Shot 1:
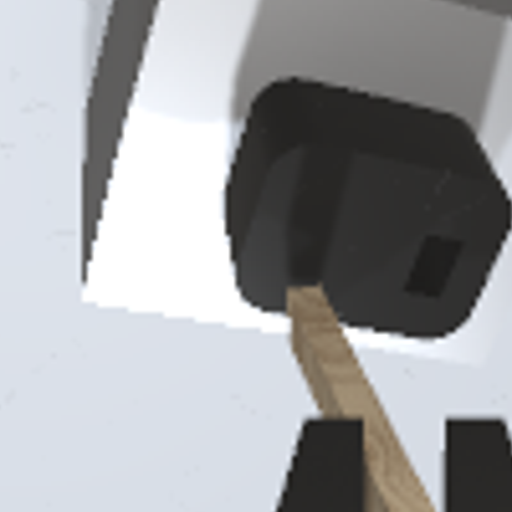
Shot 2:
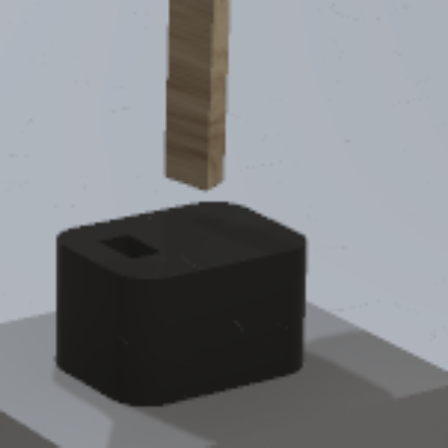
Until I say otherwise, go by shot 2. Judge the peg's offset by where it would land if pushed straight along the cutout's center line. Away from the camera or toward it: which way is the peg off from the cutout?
away

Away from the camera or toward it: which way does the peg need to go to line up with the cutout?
toward

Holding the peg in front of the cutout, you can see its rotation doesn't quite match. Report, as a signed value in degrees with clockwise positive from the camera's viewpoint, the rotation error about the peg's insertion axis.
-19 degrees

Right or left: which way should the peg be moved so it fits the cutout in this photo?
left

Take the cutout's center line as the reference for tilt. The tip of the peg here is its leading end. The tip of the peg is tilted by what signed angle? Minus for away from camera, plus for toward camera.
-7°

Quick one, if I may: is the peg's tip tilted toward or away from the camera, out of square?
Away

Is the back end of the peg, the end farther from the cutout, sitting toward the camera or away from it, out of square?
Toward the camera
